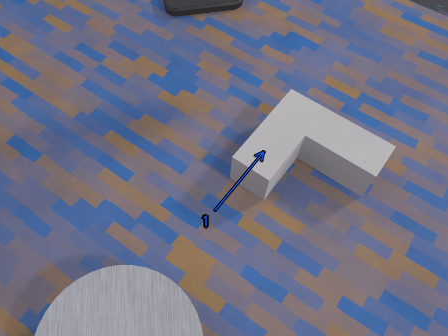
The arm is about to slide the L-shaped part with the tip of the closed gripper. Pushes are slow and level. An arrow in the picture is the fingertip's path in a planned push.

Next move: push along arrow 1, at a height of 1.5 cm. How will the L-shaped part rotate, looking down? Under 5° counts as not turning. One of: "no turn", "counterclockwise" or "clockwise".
clockwise
